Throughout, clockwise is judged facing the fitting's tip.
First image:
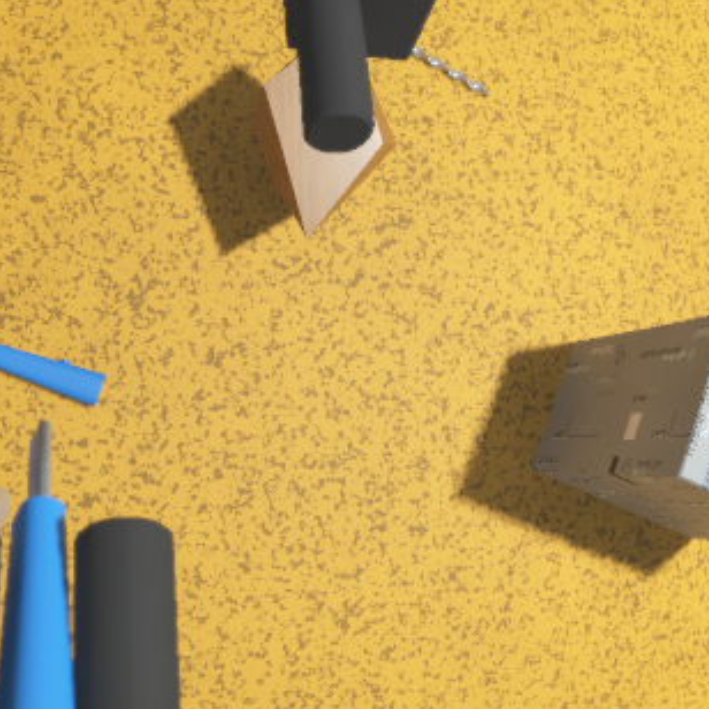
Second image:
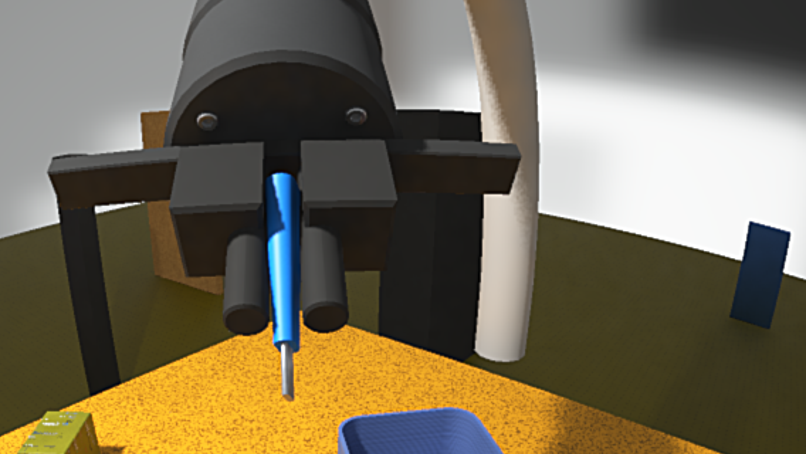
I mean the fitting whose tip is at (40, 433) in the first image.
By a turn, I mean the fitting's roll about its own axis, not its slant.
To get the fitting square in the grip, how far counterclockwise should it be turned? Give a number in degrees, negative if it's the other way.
-16

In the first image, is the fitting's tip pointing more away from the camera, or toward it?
away
